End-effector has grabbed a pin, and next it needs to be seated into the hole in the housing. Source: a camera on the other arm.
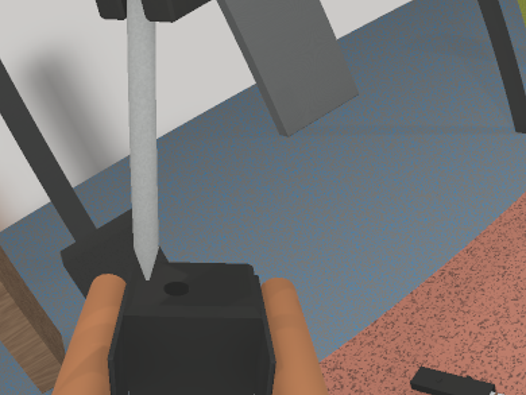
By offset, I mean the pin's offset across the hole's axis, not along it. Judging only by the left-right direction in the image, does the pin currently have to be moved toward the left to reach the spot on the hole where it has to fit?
No

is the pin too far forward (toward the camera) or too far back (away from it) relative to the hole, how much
too far forward, 4.8 mm
